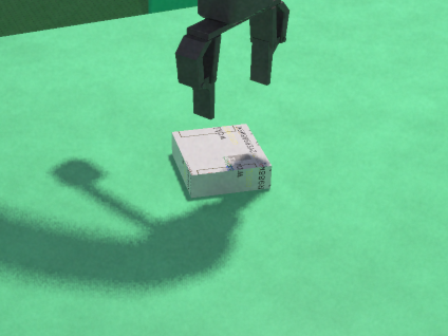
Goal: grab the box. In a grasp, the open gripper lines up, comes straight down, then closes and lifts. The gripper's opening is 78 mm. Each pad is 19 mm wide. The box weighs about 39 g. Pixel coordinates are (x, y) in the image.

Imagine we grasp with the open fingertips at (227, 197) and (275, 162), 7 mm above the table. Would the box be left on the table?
Yes.
